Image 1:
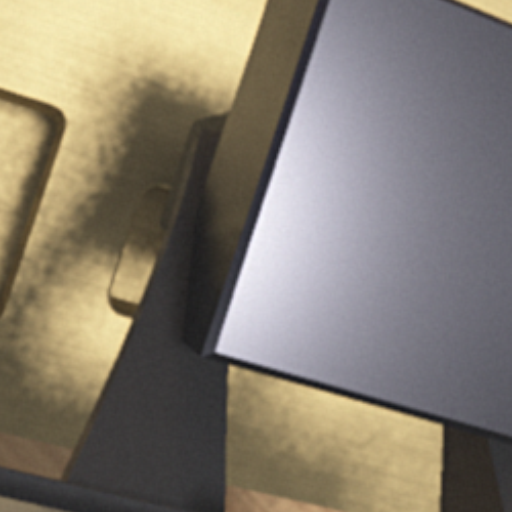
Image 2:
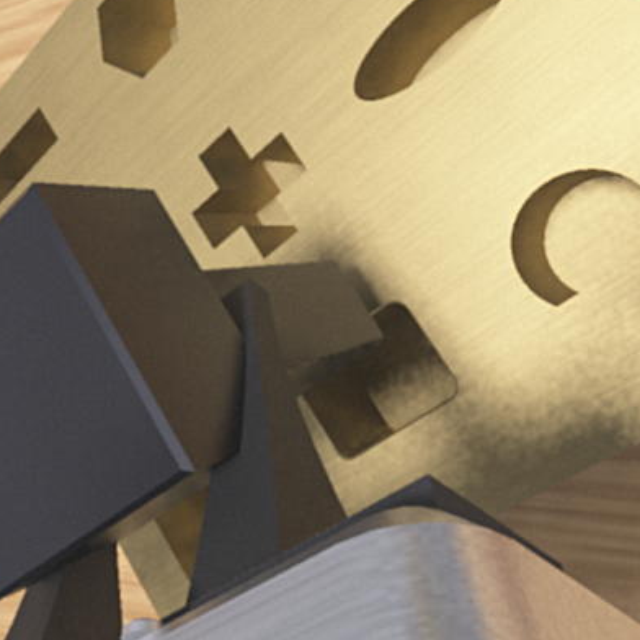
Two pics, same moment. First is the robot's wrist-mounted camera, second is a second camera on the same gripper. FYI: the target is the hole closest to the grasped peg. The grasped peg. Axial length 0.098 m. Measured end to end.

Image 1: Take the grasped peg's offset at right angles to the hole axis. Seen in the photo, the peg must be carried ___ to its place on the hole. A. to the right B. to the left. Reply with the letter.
B

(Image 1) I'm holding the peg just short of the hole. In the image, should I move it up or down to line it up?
down

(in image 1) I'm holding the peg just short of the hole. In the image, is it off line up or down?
up

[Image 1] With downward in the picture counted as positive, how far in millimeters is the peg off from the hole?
-15 mm
